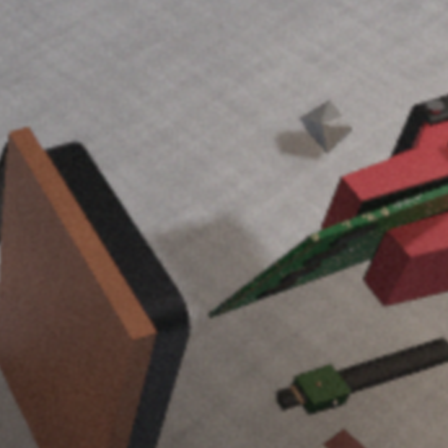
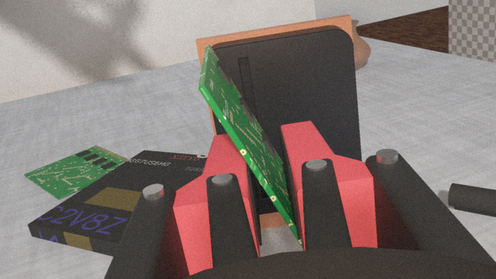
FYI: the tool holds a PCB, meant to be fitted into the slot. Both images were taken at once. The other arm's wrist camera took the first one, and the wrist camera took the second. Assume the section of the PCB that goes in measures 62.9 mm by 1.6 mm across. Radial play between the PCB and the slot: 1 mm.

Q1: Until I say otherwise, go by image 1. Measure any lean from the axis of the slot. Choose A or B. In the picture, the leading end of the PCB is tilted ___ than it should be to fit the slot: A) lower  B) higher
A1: A
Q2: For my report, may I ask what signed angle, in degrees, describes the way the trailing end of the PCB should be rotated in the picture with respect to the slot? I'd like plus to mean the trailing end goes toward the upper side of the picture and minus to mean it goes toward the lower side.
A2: -2°
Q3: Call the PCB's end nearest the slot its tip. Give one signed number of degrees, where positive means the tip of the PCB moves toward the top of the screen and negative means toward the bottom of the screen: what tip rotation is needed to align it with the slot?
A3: 2
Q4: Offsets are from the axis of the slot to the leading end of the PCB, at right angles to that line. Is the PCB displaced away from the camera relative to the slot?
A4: No
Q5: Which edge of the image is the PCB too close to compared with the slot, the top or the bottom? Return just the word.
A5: top
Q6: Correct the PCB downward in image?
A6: Yes
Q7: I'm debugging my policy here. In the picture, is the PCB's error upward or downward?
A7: Upward
